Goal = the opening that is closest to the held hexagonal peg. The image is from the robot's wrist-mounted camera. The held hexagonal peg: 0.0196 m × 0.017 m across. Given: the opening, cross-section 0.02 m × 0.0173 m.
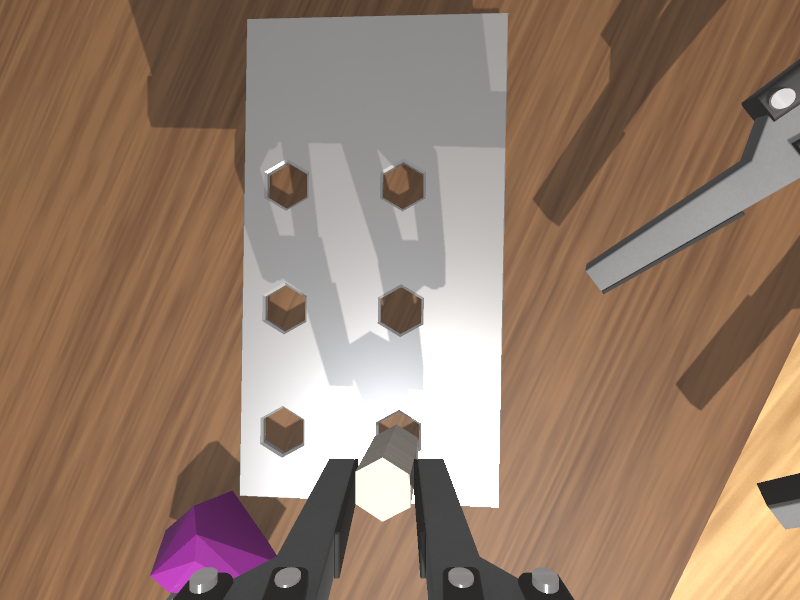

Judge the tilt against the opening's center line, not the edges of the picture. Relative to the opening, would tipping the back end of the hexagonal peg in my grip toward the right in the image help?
Yes
